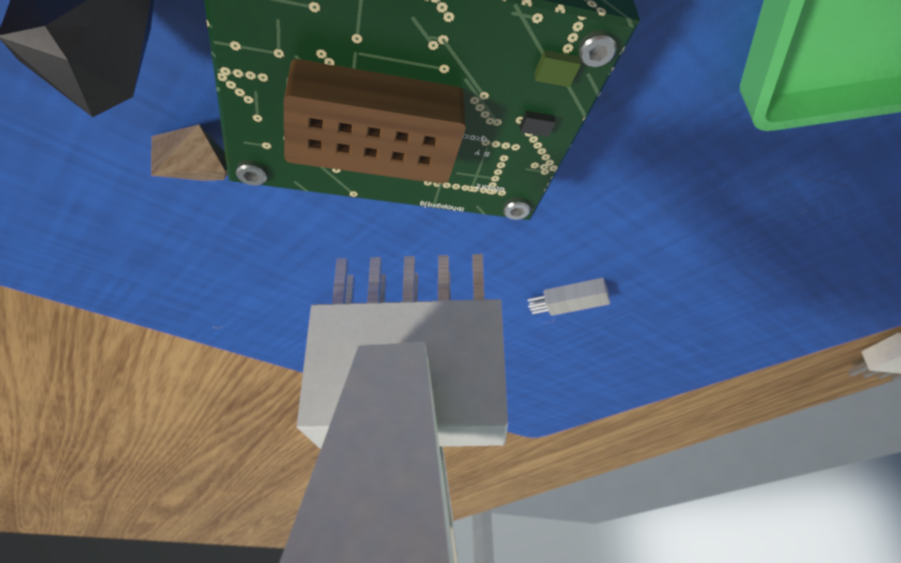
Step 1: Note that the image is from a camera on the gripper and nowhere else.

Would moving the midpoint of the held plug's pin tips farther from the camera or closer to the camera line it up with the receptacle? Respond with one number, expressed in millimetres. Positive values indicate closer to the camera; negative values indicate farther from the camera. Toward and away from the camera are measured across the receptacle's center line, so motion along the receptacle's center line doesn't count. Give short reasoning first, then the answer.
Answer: Leading end at [411, 267], receptacle at [372, 143]
Gap along the axis ≈ 28.2 mm
Pushed straight in, it lands at [414, 136]
Its miss has a component of 10.2 px closer to the camera
Scale that way ≈ 4.07 px/mm
Offset = 10.2 / 4.07 = 2.5 mm
So: -2.5
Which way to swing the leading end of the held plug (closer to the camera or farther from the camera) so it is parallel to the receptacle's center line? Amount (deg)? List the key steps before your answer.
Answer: Leading end at [411, 267]
10 mm back along its center line: [409, 326]
If it were straight, that would be at [410, 324]
The difference has a component of 2.1 px farther from the camera
At about 3.24 px/mm, that's 2.1 / 3.24 = 0.6 mm
Its tail end leans asin(0.6 / 10) = 3° that way, so its leading end points closer to the camera
So: farther, 3°
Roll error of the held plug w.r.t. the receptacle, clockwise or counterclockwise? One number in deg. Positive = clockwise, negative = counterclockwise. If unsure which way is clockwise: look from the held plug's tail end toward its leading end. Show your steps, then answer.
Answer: Across its leading end, its midline runs from [341, 269] to [482, 265]
Matched to the receptacle, that would run from [339, 259] to [480, 274]
So it's rolled about 16° counterclockwise
So: -16
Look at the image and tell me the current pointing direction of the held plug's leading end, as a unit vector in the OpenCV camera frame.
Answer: [-0.01, -0.88, 0.48]
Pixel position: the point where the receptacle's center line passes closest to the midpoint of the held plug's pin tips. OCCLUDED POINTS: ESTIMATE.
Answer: [363, 273]
